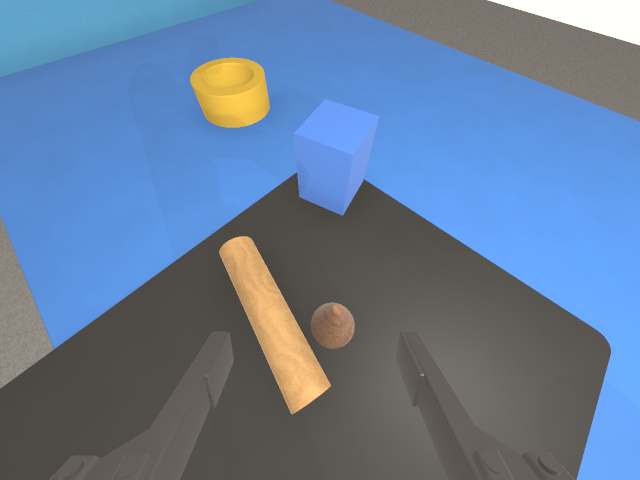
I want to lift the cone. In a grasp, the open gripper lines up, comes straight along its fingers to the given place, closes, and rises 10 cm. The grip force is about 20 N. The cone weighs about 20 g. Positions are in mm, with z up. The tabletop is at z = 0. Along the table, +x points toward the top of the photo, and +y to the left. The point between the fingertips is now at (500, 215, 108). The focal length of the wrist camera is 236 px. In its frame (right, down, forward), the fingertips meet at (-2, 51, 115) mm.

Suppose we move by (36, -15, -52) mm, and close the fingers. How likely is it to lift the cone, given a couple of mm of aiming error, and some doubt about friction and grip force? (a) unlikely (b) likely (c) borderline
b
